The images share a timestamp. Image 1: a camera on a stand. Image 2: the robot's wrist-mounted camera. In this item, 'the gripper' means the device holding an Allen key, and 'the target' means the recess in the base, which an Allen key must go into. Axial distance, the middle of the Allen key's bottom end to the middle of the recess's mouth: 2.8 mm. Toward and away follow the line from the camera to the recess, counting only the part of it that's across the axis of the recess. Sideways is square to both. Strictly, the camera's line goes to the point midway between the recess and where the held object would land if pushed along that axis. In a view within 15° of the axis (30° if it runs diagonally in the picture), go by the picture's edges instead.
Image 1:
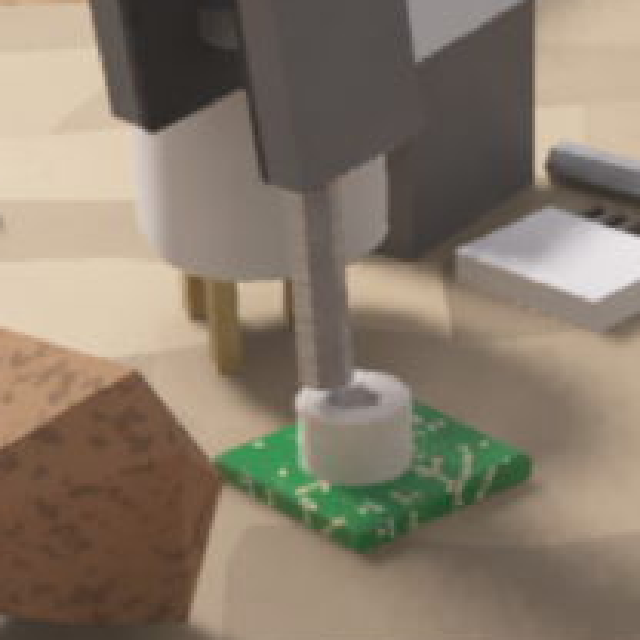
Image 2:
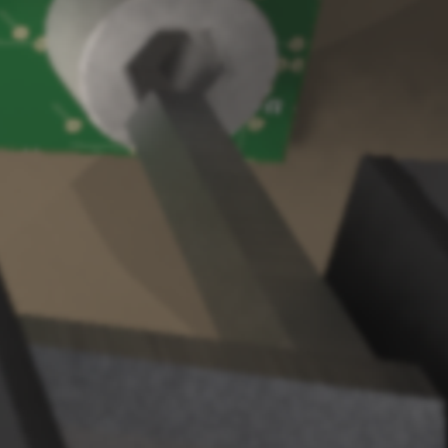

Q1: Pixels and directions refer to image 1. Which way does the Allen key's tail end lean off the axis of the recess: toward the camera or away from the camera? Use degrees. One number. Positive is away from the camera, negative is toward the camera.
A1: 13
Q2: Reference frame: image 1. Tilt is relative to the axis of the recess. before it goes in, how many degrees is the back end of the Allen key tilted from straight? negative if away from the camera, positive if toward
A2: -13°
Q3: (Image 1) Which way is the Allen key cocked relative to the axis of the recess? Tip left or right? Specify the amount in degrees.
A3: right, 2°
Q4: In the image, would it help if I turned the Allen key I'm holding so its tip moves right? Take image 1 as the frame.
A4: No
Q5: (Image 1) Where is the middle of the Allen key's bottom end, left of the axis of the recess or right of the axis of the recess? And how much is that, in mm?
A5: left, 3.9 mm
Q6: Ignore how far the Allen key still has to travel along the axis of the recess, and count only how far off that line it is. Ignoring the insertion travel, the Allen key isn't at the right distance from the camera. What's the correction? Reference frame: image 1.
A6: Move it farther from the camera.
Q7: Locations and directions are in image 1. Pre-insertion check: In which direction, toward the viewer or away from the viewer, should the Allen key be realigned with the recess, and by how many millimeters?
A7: Away from the viewer, 2.0 mm
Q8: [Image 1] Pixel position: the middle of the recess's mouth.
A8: [354, 395]
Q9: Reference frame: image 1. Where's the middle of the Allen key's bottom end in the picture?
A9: [327, 385]
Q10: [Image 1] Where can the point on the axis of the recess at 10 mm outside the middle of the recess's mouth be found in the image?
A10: [352, 334]
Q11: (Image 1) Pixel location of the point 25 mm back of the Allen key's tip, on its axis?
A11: [313, 219]
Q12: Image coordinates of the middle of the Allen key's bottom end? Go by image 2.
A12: [171, 126]
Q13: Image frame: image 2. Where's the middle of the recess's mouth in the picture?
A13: [178, 71]
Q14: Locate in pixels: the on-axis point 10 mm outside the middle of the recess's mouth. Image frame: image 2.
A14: [223, 118]
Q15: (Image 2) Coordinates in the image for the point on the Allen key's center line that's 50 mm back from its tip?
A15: [320, 400]
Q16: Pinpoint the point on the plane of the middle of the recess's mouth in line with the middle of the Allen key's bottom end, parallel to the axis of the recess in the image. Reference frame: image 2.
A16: [160, 113]
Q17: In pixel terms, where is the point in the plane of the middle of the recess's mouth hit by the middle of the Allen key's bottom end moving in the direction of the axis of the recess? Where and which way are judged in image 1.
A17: [328, 402]
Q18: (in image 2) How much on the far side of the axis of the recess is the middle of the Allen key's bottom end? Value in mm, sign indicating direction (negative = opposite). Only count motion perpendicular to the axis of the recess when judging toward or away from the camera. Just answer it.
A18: 2.4
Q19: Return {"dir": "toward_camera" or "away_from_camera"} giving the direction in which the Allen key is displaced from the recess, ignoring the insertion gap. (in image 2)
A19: {"dir": "away_from_camera"}
